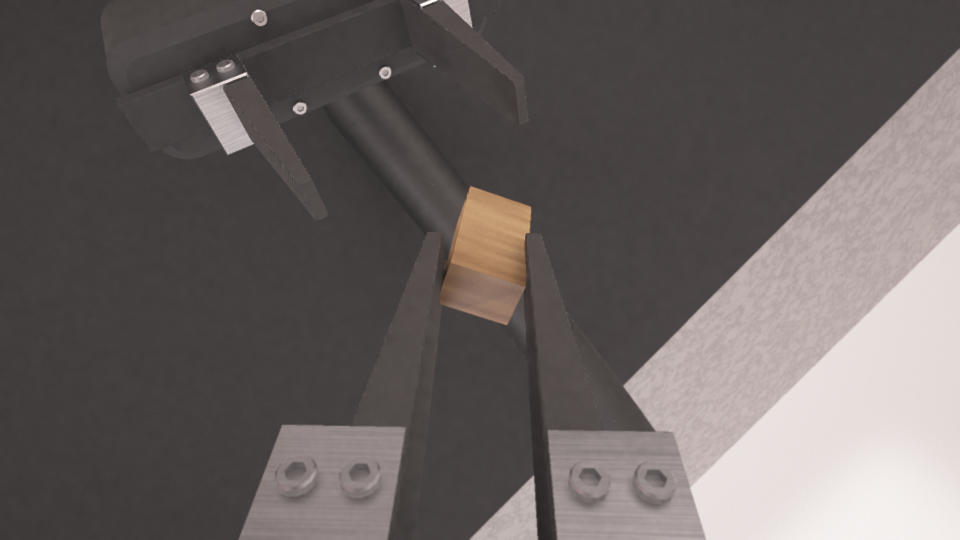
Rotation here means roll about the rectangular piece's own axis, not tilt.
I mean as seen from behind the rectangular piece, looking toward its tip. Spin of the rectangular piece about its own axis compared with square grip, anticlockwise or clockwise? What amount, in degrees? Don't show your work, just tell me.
clockwise, 18°

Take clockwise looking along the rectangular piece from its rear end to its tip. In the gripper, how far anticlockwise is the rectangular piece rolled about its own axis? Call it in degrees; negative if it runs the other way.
-18

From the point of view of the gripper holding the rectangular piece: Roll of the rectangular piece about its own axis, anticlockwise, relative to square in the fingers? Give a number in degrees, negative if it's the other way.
-18

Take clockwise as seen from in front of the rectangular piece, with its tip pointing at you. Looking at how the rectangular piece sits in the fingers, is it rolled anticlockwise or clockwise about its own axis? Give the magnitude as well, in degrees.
anticlockwise, 18°
